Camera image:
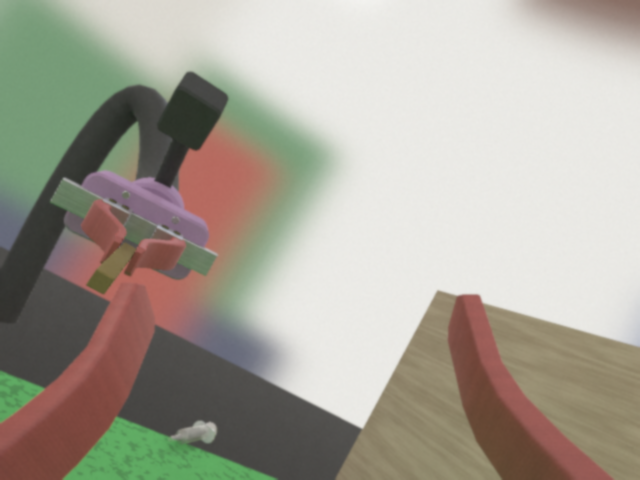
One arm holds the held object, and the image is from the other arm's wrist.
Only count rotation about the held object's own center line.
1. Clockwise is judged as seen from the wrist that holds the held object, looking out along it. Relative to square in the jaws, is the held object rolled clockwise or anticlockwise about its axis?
anticlockwise
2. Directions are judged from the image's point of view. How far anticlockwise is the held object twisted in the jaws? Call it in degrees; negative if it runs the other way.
-5
